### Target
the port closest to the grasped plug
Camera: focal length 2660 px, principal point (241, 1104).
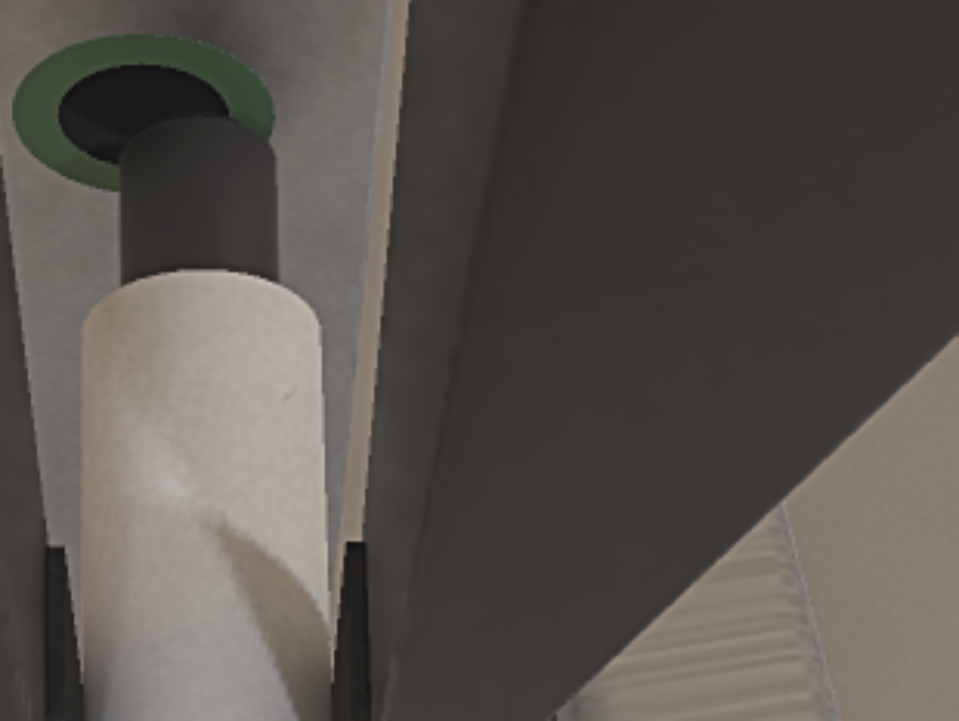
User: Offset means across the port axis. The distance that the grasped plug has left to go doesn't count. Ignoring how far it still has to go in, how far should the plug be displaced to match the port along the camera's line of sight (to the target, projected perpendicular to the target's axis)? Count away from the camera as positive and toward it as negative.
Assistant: -3 mm

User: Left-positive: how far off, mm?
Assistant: -3 mm
